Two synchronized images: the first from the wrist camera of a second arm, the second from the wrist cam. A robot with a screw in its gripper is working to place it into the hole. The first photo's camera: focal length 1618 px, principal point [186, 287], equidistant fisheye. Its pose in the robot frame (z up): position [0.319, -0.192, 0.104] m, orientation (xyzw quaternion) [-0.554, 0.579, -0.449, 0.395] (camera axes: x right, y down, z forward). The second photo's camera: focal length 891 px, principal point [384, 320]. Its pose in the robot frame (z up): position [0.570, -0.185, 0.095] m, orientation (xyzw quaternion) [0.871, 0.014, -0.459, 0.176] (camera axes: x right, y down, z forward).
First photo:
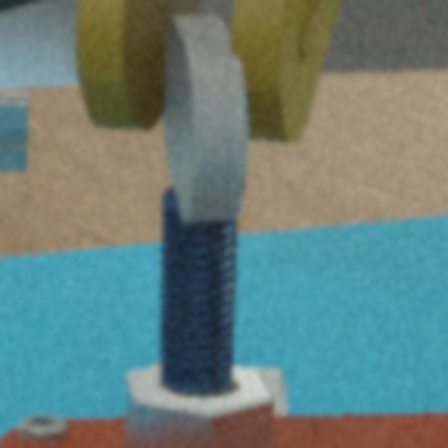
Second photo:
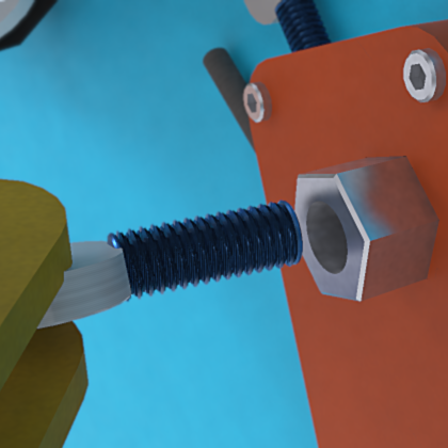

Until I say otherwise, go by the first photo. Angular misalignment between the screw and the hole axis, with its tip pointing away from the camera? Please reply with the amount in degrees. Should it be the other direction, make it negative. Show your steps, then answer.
If it were straight, the screw would be seen about 70° from end-on
It's seen about 61° from end-on
Its back end leans 70 - 61 = 9° towards the camera, so its tip points away from the camera
=> 9

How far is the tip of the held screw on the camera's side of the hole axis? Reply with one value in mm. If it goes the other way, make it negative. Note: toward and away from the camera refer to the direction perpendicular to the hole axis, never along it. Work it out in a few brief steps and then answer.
The first photo: tip at [195, 376], hole at [199, 384]
The second photo: tip at [291, 232], hole at [326, 237]
Let g be the gap along the axis, d the offset away from the first photo's camera, and s the offset to the right in the first photo
s ≈ -0.4 mm
In the first photo it looks 0.8 mm out along the axis: 0.94 g + 0.34 d = 0.8
In the second photo it looks 3.8 mm out along the axis: 0.87 g - 0.46 d + 0.17 s = 3.8
Solving: g = 2.3 mm, d = -4.0 mm
=> 4.0

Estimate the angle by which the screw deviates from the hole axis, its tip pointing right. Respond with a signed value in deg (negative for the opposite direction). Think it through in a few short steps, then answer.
Tip at [195, 376]
30 mm back along its center line: [202, 105]
If it were straight, that would be at [208, 93]
The difference has a component of 5.6 px left
At about 10.16 px/mm, that's 5.6 / 10.16 = 0.6 mm
Its back end leans asin(0.6 / 30) = 1° that way, so its tip points right
=> 1

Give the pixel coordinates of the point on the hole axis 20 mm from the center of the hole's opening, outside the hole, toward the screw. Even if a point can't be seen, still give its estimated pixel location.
[207, 203]

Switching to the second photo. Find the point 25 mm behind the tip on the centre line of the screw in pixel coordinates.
[75, 275]

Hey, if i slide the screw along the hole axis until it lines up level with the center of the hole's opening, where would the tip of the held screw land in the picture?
[307, 227]

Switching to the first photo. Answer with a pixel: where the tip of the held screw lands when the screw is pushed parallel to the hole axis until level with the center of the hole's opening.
[194, 397]

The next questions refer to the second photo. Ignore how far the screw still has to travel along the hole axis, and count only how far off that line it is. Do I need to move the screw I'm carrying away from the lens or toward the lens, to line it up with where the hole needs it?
I need to move it toward the lens.

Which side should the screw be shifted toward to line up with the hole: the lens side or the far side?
the lens side
